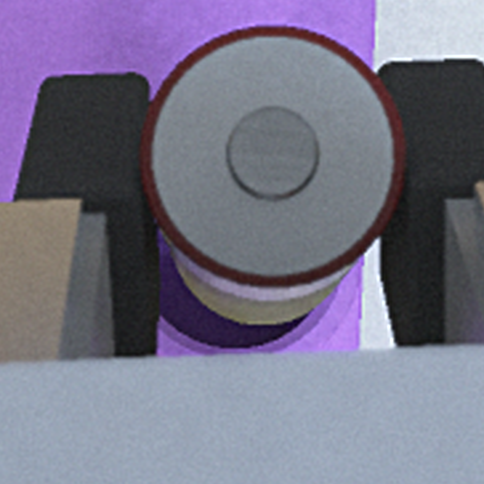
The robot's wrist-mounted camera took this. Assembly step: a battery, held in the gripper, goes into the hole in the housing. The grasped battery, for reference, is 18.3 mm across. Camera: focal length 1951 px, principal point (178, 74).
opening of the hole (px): (234, 248)
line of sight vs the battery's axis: 5 deg
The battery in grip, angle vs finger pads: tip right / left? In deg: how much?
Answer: 0 deg
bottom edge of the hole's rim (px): (235, 347)
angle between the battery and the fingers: 28 deg
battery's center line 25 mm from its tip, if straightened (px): (287, 189)
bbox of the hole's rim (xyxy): [136, 151, 333, 347]
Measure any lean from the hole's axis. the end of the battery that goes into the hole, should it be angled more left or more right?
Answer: left
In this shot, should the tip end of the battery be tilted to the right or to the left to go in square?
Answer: It should be tilted to the left.
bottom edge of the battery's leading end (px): (262, 325)
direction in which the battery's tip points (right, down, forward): [0.03, 0.16, 0.99]
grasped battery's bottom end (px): (261, 234)
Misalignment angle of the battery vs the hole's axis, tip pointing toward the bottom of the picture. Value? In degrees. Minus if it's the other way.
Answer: -4
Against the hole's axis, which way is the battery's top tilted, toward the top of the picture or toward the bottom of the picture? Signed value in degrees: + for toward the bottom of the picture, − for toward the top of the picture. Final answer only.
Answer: 4
